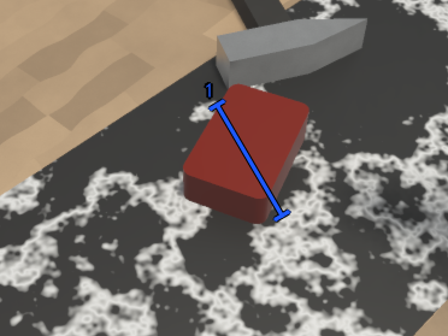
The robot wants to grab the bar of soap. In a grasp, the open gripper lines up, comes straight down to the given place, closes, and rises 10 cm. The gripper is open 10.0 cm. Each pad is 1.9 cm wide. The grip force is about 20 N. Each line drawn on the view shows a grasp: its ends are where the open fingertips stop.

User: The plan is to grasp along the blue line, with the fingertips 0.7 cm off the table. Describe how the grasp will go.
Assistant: It's held firmly, and lifts cleanly.
